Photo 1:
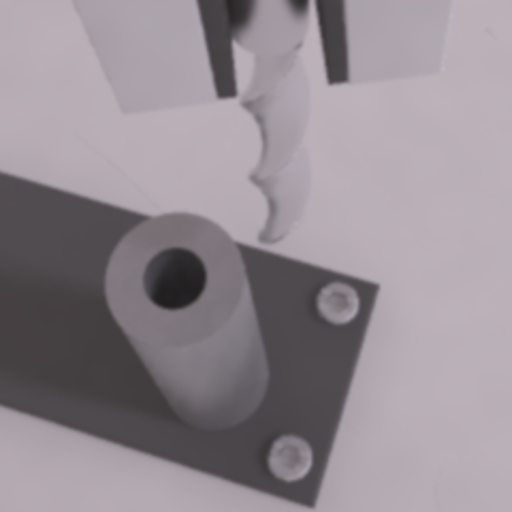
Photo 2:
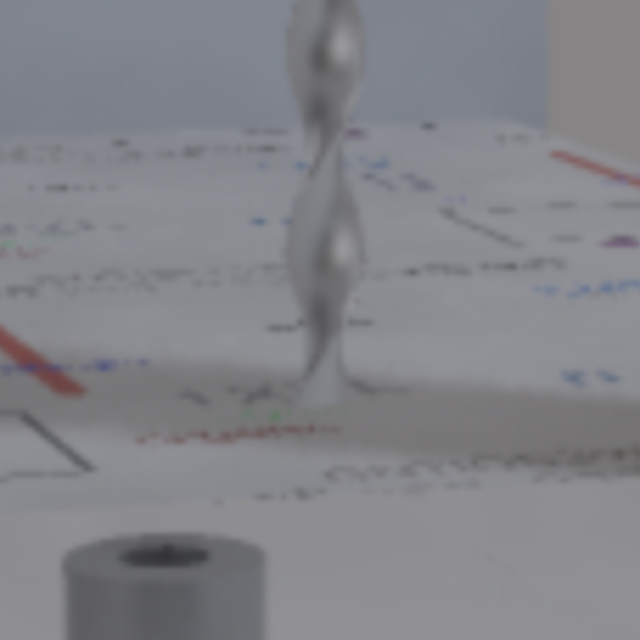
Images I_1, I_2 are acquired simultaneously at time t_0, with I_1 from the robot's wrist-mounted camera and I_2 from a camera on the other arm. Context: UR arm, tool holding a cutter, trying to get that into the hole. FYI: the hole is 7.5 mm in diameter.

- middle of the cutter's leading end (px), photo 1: (282, 224)
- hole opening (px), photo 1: (174, 278)
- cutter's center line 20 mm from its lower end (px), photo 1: (277, 144)
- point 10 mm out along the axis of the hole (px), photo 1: (163, 251)
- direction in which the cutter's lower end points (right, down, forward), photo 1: [0.00, 0.51, 0.86]
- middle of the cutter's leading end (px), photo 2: (323, 402)
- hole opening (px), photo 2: (164, 556)
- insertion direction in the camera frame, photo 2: [-0.03, 0.97, 0.23]
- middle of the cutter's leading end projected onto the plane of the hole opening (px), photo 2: (325, 546)
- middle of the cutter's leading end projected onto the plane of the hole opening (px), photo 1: (287, 259)
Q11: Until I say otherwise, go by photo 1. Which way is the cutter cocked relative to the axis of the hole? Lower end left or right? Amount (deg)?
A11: 2° left
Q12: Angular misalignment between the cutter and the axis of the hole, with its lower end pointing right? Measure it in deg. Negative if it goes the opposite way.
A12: -2
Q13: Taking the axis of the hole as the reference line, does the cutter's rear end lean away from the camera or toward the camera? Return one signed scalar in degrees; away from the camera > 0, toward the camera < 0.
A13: 2
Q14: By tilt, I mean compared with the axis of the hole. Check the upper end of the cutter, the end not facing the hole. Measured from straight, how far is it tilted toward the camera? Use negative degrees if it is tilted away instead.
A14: -2°
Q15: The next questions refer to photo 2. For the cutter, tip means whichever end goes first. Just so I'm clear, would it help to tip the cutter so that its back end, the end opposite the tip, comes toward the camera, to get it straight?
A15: Yes
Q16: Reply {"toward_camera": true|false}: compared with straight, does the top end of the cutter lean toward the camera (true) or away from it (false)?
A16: {"toward_camera": false}
